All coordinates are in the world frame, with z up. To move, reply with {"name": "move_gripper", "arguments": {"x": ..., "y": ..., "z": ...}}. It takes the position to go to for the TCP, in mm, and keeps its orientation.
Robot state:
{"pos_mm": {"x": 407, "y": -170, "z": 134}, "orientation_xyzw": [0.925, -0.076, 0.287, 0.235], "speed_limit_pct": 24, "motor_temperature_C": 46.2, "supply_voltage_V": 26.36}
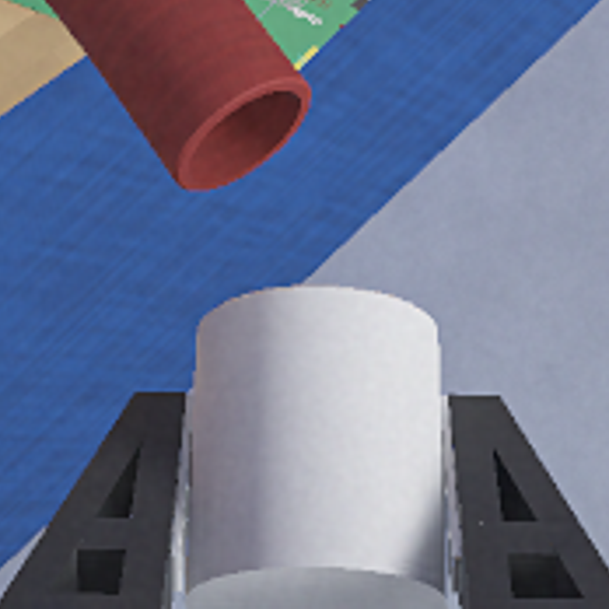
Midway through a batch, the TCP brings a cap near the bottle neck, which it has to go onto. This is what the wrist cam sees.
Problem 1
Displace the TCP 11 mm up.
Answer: {"name": "move_gripper", "arguments": {"x": 407, "y": -170, "z": 145}}

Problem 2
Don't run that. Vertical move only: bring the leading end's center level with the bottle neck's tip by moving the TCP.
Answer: {"name": "move_gripper", "arguments": {"x": 407, "y": -170, "z": 112}}
